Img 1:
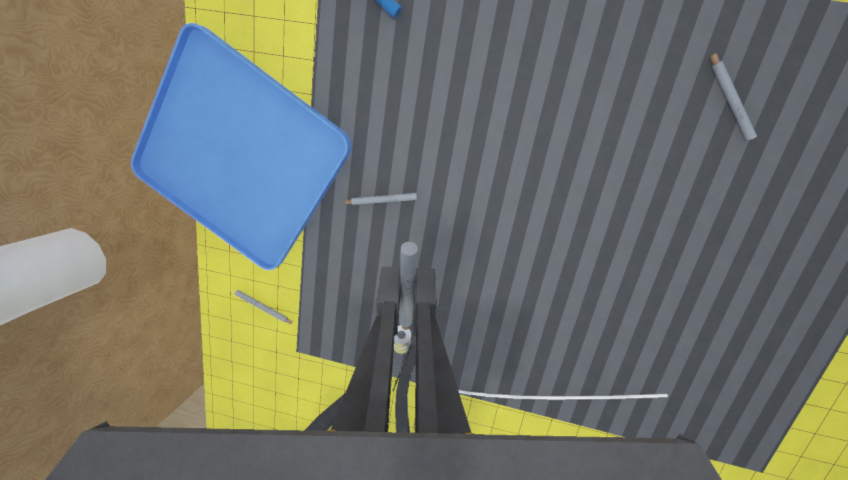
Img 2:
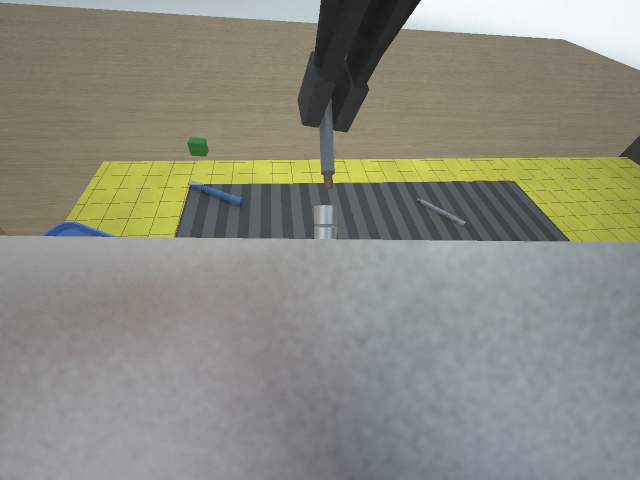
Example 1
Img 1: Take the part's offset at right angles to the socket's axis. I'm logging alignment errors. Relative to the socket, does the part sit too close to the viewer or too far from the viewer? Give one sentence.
It sits too far from the viewer.
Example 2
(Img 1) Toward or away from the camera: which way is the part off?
Away from the camera
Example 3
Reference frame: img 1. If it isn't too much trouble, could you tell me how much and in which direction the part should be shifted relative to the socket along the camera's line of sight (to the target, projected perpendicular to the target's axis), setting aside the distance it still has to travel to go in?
1.6 mm toward the camera
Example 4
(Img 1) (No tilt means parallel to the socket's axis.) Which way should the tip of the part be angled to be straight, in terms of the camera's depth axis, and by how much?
Away from the camera, 8°
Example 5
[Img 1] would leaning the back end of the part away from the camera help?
no
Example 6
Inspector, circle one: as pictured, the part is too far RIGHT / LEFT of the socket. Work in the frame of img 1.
Right
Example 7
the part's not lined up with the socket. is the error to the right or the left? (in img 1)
to the right
